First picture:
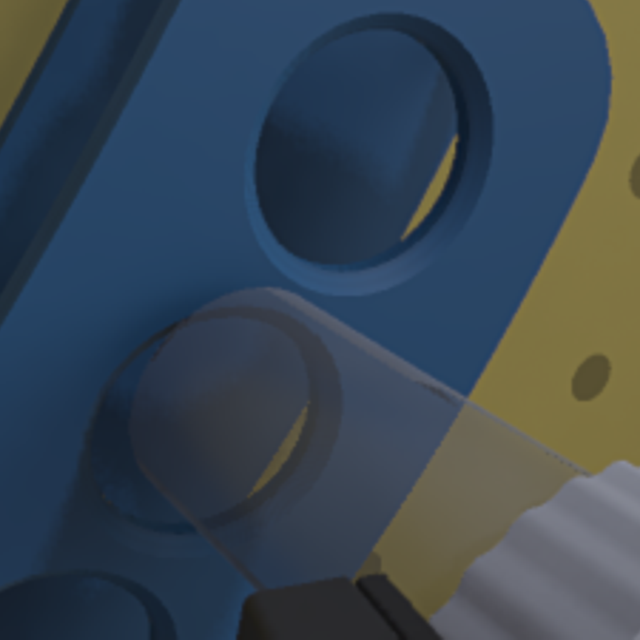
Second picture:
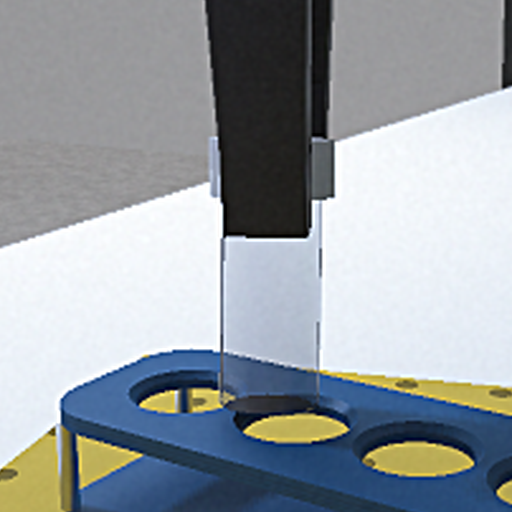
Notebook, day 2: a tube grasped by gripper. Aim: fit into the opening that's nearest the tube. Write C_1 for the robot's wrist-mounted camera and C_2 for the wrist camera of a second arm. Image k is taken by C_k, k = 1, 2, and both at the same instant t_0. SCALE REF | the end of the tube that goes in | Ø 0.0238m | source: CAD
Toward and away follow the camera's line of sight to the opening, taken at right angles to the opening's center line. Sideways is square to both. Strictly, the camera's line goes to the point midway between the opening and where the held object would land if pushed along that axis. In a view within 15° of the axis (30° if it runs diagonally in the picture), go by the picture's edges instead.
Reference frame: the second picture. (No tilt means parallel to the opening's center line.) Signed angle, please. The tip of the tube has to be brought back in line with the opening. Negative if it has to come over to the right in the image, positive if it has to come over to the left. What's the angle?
-1.7°
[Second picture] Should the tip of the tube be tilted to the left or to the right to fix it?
The tip should be tilted to the right.
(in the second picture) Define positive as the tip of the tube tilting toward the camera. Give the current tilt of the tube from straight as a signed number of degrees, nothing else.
7.8
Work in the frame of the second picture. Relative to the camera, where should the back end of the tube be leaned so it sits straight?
Toward the camera
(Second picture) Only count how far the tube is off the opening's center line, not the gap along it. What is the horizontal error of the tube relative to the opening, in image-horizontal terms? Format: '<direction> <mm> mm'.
left 6.3 mm
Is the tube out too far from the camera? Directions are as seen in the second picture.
Yes
